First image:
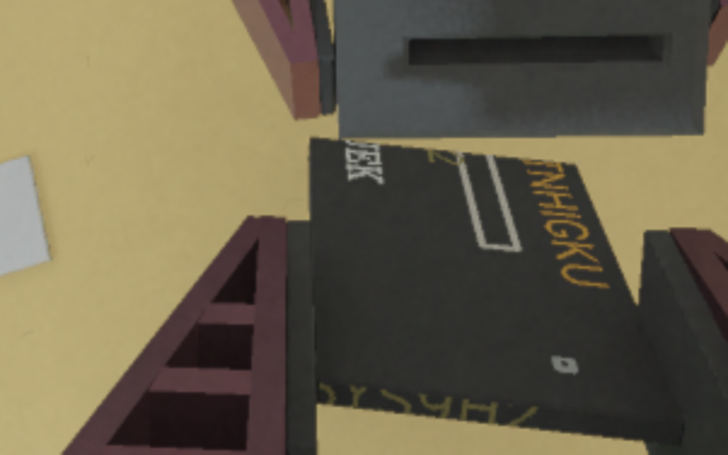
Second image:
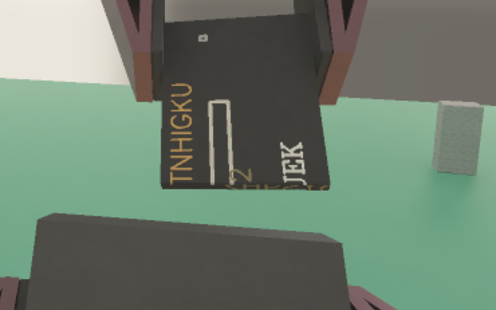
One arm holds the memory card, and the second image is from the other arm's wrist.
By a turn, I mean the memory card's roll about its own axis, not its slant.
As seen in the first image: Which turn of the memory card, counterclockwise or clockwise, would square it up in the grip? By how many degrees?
Counterclockwise, 5°

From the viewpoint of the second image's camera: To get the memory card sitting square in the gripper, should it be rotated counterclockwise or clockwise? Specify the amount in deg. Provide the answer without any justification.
Clockwise, 5°

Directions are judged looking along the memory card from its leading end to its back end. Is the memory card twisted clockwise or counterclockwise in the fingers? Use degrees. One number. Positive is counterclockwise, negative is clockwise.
5

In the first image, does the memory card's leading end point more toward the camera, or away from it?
Away
